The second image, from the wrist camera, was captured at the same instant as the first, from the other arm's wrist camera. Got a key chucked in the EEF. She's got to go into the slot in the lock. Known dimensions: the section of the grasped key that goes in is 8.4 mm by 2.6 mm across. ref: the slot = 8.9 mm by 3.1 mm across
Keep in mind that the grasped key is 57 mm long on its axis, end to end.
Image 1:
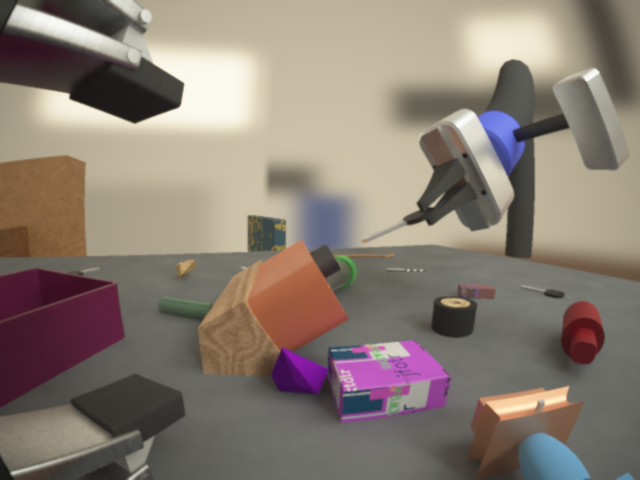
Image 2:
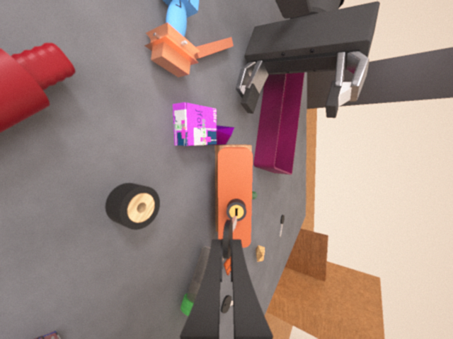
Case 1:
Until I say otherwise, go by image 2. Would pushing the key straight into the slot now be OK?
Not yet. Swing the key's back end 6 degrees right and 7 degrees away from the camera, pivoting on its tip. Move the key 1 mm right and 1 mm away from the camera. Then slide it straight in.
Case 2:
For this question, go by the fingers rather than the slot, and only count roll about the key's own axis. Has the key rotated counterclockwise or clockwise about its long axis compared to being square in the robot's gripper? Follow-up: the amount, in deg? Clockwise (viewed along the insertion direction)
Can't tell exactly from this view: somewhere between 22 degrees clockwise and 9 degrees counterclockwise. I'd look again from closer, or from another side.
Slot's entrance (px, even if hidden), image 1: (333, 256)
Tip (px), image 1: (362, 241)
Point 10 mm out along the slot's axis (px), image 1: (345, 248)
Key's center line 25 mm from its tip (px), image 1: (394, 226)
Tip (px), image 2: (235, 219)
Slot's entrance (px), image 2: (236, 211)
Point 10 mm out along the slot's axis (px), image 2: (236, 215)
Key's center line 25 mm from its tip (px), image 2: (231, 228)
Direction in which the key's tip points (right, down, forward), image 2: [0.16, -0.03, 0.99]
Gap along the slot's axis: 22 mm
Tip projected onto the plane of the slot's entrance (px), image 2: (235, 210)
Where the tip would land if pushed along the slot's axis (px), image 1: (334, 258)
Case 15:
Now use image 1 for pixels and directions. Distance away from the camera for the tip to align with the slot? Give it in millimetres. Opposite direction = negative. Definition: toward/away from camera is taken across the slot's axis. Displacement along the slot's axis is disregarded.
1
